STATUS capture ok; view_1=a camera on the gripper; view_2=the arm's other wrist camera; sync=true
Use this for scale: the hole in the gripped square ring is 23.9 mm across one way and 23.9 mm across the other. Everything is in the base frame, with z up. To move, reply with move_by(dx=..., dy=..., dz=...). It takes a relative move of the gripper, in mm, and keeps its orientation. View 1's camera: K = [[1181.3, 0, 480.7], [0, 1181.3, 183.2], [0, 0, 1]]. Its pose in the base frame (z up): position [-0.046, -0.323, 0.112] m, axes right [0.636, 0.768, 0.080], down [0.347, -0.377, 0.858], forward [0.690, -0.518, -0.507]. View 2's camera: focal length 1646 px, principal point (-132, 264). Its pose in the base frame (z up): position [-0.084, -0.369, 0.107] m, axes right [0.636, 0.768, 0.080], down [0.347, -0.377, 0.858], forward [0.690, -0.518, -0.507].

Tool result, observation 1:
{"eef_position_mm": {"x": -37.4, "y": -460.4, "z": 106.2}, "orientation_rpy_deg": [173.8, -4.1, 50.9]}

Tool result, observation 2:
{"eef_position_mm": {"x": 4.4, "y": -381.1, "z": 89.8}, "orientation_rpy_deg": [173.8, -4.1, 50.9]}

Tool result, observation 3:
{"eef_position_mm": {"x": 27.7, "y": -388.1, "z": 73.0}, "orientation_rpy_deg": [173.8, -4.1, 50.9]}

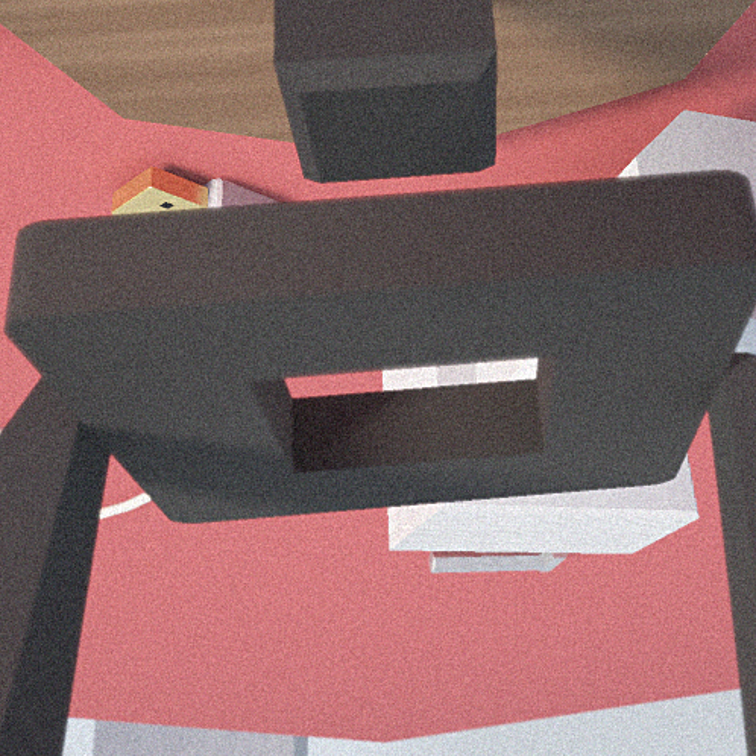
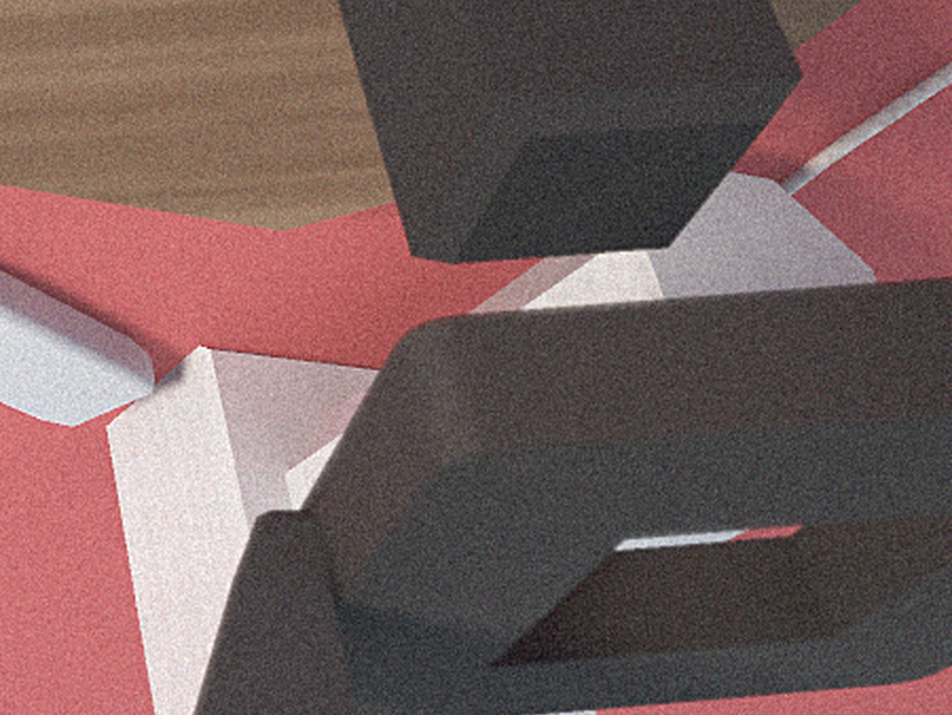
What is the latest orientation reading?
[173.8, -4.1, 50.9]

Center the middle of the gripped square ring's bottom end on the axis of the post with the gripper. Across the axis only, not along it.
move_by(dx=-1.1, dy=0.7, dz=0.0)

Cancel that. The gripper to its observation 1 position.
move_by(dx=-65.1, dy=-72.3, dz=33.2)

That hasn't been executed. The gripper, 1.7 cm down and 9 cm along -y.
move_by(dx=0.0, dy=-90.0, dz=-17.0)
